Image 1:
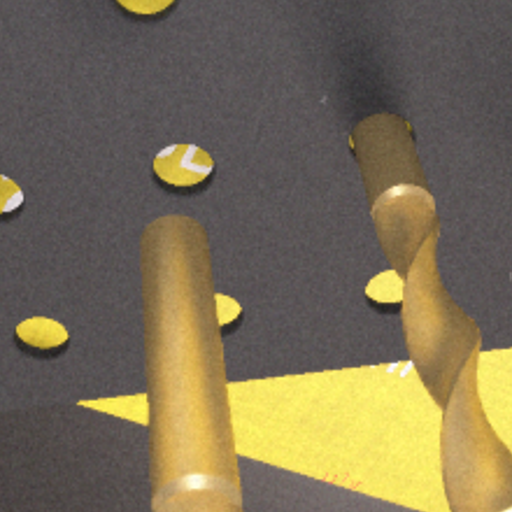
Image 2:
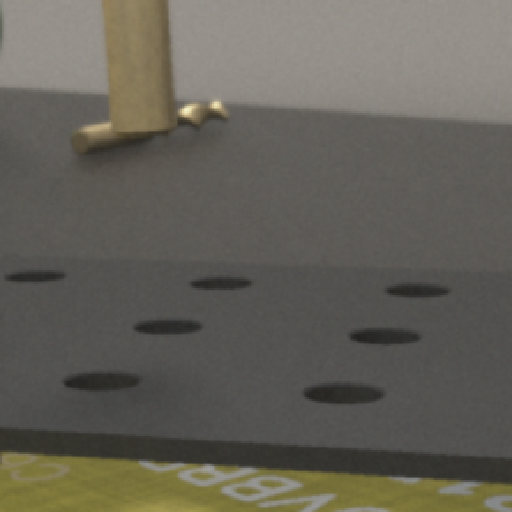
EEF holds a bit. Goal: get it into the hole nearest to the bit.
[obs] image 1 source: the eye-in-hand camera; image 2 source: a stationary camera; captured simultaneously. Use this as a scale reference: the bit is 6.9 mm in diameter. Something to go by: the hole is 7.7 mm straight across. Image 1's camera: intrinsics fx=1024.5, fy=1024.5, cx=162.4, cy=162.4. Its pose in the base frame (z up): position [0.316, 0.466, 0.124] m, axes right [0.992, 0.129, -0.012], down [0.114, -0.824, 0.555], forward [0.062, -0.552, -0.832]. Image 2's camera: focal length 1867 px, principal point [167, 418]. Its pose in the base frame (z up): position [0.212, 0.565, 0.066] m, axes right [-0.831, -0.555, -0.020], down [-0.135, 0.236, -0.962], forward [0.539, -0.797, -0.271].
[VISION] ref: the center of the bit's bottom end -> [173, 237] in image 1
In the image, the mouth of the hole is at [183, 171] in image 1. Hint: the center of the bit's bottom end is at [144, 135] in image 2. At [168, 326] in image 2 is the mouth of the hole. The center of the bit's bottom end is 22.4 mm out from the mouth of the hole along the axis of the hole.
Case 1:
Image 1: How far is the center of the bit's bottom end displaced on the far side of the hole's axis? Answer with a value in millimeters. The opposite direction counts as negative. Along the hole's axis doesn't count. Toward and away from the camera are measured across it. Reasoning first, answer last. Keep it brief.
Image 1: leading end at [173, 237], hole at [183, 171]
Image 2: leading end at [144, 135], hole at [168, 326]
Let g be the gap along the axis, d the offset away from image 1's camera, and s the offset to the right in image 1
s ≈ -1.1 mm
In image 1 it looks 6.8 mm out along the axis: 0.56 g + 0.83 d + 0.01 s = 6.8
In image 2 it looks 20.3 mm out along the axis: 0.97 g + 0.2 d + 0.1 s = 20.3
Solving: g = 22.5 mm, d = -7.0 mm
=> -7.0
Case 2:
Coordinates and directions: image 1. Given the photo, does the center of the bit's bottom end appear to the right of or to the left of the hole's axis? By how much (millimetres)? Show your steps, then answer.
Leading end at [173, 237], hole at [183, 171]
Gap along the axis ≈ 22.4 mm
Pushed straight in, it lands at [174, 123]
Its miss has a component of 8.7 px to the left
Scale that way ≈ 8.15 px/mm
Offset = 8.7 / 8.15 = 1.1 mm
=> Left, 1.1 mm
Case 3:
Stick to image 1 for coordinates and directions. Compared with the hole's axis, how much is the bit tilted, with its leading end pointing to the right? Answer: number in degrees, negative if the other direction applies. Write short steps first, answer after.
Leading end at [173, 237]
30 mm back along its center line: [194, 476]
If it were straight, that would be at [172, 473]
The difference has a component of 22.3 px to the right
At about 12.75 px/mm, that's 22.3 / 12.75 = 1.7 mm
Its back end leans asin(1.7 / 30) = 3° that way, so its leading end points to the left
=> -3
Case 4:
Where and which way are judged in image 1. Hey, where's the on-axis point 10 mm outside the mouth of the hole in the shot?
[183, 219]
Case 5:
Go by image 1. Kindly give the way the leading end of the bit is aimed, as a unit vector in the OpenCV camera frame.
[-0.05, -0.57, 0.82]
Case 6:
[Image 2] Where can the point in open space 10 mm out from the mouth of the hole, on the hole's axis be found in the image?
[166, 238]
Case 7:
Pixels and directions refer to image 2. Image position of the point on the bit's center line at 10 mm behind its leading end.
[138, 39]
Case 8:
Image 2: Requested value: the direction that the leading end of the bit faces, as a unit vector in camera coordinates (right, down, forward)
[0.07, 0.97, 0.23]
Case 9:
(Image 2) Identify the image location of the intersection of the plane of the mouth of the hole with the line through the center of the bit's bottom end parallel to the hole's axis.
[149, 340]
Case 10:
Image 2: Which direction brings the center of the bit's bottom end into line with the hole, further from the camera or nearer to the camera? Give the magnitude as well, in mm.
Further, 6.7 mm
